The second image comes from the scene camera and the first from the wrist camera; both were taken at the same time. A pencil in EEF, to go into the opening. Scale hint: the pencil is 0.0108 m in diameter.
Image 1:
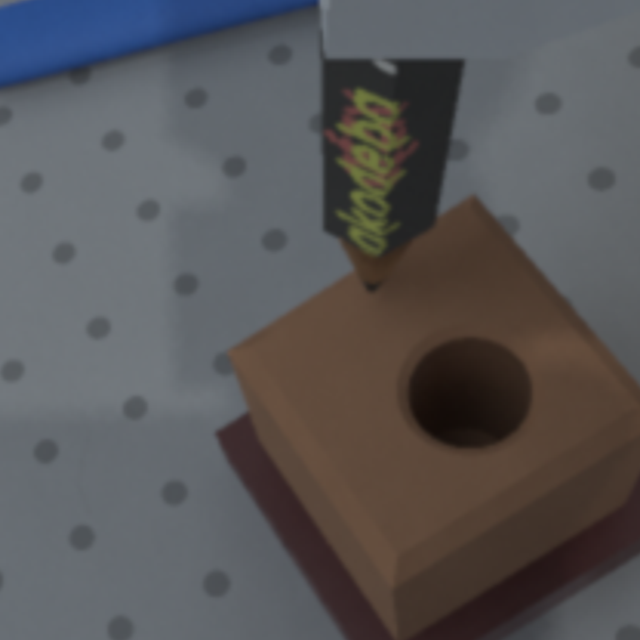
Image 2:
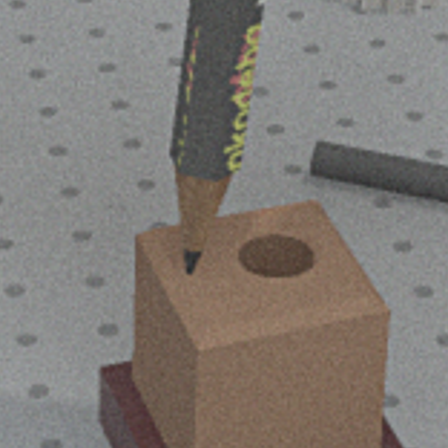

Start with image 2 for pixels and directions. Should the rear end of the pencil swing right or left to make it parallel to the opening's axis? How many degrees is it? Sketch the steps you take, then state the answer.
Lower end at (189, 273)
30 mm back along its center line: (213, 97)
If it were straight, that would be at (195, 101)
The difference has a component of 18.2 px right
At about 6.89 px/mm, that's 18.2 / 6.89 = 2.6 mm
Its rear end leans asin(2.6 / 30) = 5° that way, so its lower end points left
Final answer: 5 degrees left
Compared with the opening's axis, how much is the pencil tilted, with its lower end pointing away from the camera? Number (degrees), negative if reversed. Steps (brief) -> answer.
If it were straight, the pencil would be seen about 54° from end-on
It's seen about 58° from end-on
Its rear end leans 58 - 54 = 4° away from the camera, so its lower end points toward the camera
Final answer: -4
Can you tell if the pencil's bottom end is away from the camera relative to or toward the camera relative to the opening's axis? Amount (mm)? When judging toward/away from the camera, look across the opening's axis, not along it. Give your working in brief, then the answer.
Image 2: lower end at (189, 273), opening at (276, 251)
Image 1: lower end at (371, 287), opening at (469, 388)
Let g be the gap along the axis, d the offset away from image 2's camera, and s the offset to the right in image 2
s ≈ -13.0 mm
In image 2 it looks -3.7 mm out along the axis: 0.82 g + 0.57 d + 0.01 s = -3.7
In image 1 it looks -10.3 mm across the axis (right is positive): 0.95 d + 0.32 s = -10.3
Solving: g = 0.1 mm, d = -6.5 mm
Final answer: 6.5 mm toward
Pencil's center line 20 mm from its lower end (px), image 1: (378, 194)
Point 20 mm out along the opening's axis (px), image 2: (282, 139)
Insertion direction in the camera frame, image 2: [-0.08, 0.90, 0.42]
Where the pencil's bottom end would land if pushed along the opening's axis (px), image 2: (189, 274)
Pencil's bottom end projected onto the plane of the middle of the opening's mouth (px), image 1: (371, 288)
